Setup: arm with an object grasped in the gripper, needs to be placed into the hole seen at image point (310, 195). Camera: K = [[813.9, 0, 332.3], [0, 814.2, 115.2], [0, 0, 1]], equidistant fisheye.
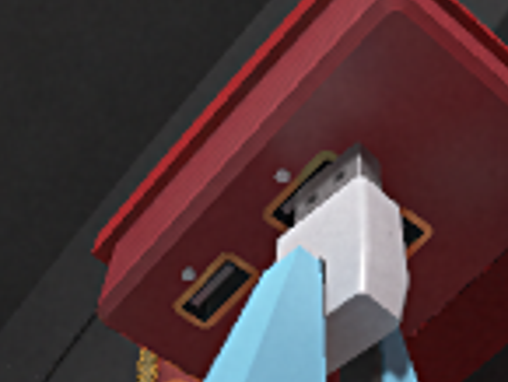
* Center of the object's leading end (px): (337, 176)
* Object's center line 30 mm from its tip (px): (338, 318)
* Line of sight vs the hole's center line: 30°
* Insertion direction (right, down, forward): [-0.06, -0.42, 0.91]
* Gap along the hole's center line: 1.6 mm
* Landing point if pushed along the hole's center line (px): (336, 170)
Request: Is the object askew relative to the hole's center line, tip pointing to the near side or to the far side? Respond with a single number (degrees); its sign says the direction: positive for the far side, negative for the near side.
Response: -2
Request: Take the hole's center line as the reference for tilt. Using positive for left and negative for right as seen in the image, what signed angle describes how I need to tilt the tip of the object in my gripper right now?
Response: 4°
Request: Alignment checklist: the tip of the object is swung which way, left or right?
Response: right
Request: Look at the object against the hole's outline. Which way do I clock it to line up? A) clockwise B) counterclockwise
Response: B
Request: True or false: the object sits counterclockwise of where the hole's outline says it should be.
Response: False.
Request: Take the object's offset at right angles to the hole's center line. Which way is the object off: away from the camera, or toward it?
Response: toward
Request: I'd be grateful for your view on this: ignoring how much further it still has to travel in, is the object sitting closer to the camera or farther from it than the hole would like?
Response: closer
